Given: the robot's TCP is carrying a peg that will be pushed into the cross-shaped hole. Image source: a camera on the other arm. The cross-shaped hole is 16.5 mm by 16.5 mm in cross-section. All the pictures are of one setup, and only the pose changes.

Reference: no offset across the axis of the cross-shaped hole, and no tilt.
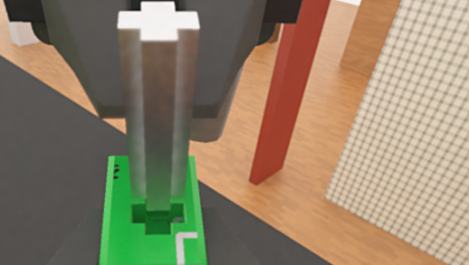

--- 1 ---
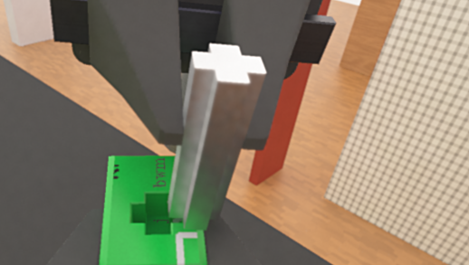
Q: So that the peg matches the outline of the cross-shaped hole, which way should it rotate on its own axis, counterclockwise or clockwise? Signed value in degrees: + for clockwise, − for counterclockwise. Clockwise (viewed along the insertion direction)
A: 0

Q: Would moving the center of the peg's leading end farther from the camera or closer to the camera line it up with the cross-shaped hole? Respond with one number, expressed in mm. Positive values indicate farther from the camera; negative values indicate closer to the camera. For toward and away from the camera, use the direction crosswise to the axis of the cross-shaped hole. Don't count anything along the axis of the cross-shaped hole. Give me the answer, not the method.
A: -1

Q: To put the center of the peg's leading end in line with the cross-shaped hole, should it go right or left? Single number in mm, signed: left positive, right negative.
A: +11

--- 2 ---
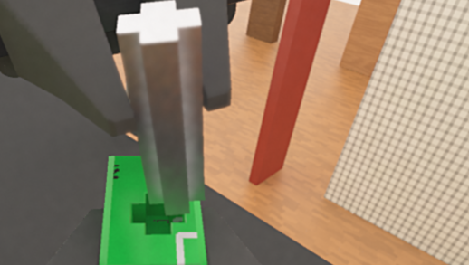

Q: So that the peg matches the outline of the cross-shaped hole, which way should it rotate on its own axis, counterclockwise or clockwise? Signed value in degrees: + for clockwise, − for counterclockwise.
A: -1

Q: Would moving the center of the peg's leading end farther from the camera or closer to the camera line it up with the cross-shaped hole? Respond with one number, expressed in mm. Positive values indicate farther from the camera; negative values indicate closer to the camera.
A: +2

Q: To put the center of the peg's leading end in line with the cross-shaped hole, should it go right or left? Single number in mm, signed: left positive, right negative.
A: +5

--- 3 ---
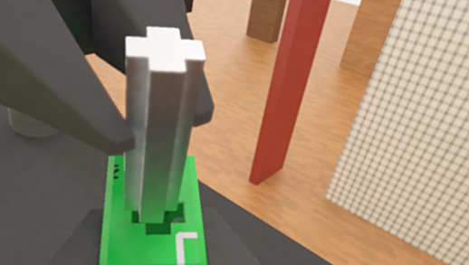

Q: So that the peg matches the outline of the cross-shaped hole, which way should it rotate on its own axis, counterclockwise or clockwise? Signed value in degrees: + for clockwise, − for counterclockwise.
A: +2

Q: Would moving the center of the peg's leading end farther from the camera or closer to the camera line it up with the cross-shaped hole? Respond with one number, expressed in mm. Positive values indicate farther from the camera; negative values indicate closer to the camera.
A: +1

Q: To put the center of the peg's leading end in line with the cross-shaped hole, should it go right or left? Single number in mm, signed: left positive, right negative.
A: -2

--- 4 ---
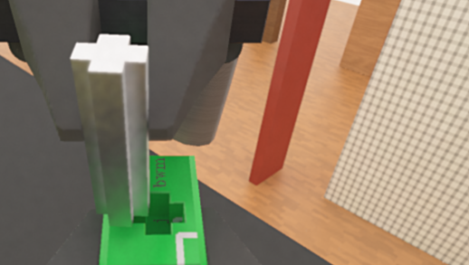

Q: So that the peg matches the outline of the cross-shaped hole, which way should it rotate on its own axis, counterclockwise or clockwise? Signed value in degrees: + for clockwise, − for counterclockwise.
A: -4

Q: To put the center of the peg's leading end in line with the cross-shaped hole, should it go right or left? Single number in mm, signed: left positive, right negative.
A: -10
